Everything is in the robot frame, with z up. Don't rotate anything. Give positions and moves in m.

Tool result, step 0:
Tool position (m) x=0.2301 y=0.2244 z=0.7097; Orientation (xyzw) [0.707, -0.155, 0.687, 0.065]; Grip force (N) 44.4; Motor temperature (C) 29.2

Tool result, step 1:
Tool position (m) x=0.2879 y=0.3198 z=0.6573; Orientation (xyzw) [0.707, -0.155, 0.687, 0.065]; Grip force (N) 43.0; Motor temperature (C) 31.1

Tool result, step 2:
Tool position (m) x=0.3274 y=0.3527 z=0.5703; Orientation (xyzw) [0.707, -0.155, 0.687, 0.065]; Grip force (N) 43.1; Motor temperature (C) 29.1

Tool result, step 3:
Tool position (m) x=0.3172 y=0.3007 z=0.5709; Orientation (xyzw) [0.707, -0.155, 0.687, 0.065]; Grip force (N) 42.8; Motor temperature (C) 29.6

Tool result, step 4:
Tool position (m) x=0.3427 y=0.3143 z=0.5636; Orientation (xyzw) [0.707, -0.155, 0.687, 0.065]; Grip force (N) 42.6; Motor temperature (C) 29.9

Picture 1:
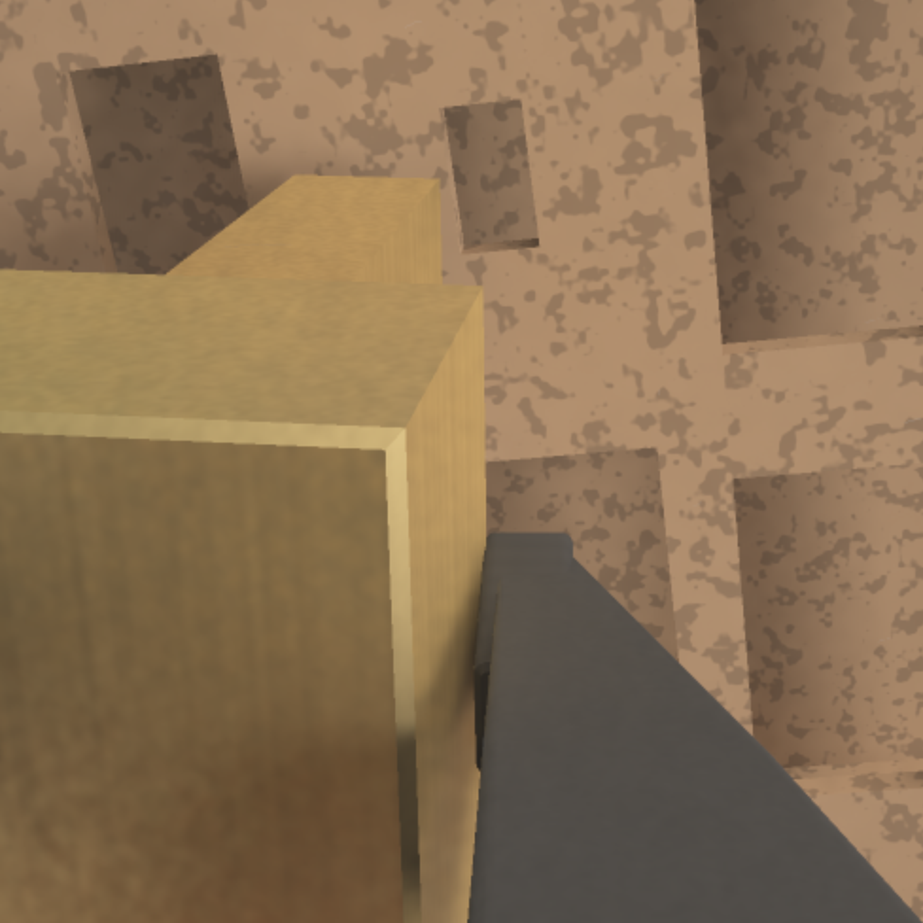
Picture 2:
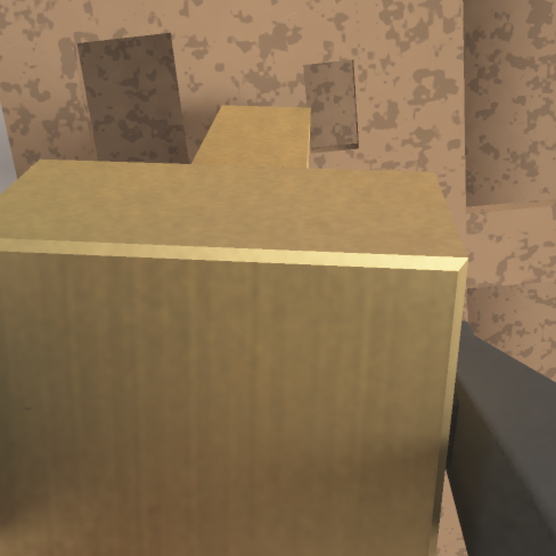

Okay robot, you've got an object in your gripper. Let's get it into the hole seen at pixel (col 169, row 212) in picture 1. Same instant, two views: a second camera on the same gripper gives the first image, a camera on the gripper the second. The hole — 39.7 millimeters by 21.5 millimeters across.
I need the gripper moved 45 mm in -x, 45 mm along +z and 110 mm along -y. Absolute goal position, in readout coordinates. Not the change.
x=0.2977 y=0.2043 z=0.6086
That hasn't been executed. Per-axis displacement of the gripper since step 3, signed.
x=0.0255 y=0.0136 z=-0.0073
